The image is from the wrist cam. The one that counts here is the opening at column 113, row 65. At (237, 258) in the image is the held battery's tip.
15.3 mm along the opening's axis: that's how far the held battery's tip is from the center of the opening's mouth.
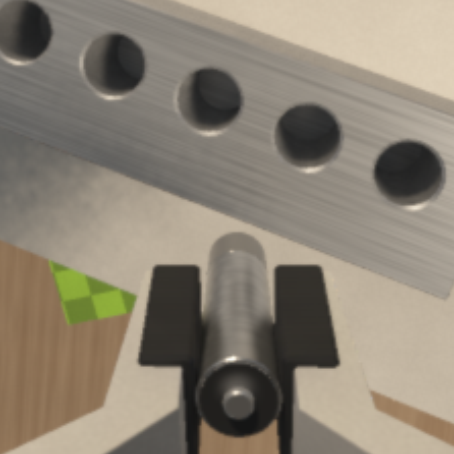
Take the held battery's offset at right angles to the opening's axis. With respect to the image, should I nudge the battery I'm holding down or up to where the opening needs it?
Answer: up
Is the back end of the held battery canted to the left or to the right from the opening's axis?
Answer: right
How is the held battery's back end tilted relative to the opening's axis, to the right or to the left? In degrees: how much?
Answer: right, 6 degrees
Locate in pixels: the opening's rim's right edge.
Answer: (144, 65)
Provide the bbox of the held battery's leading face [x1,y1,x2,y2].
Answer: [209, 232, 264, 284]
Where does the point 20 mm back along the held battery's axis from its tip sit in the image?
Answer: (237, 308)
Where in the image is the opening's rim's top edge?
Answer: (112, 33)
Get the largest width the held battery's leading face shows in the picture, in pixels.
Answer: 55 px
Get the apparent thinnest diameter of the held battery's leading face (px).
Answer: 52 px
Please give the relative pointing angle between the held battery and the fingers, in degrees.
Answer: 15 degrees
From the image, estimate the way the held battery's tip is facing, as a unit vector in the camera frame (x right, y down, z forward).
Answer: [0.04, -0.12, 0.99]
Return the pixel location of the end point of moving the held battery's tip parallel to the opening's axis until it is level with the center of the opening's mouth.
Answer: (245, 229)
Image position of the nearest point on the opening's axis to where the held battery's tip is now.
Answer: (89, 74)
